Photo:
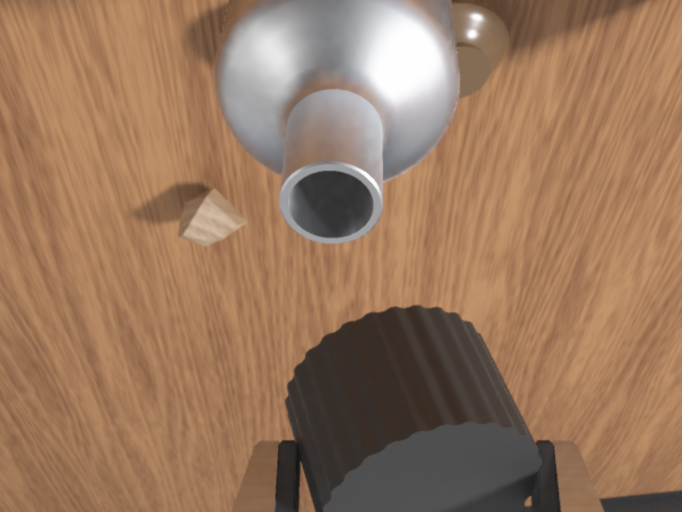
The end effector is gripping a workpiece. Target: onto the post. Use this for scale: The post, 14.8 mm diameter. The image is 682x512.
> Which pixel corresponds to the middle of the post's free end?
(330, 205)

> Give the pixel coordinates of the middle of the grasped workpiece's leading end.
(387, 382)

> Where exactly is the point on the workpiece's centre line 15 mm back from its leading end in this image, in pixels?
(432, 498)

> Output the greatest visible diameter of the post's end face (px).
104 px

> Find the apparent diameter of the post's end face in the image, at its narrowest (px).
82 px

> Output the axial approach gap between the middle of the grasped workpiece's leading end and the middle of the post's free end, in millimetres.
42.8 mm

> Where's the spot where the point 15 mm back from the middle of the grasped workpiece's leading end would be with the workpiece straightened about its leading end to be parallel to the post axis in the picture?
(388, 503)

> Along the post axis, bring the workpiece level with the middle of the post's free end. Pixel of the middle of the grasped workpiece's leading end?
(385, 145)

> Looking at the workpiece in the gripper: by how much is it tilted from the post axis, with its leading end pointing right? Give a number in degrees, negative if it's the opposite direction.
-16.0

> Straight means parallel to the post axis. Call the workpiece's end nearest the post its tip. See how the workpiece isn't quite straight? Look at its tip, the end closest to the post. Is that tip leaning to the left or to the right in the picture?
Left

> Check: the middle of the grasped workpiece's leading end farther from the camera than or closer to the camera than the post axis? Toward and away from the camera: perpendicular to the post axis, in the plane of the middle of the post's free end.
closer

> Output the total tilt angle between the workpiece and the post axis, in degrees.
16.0°
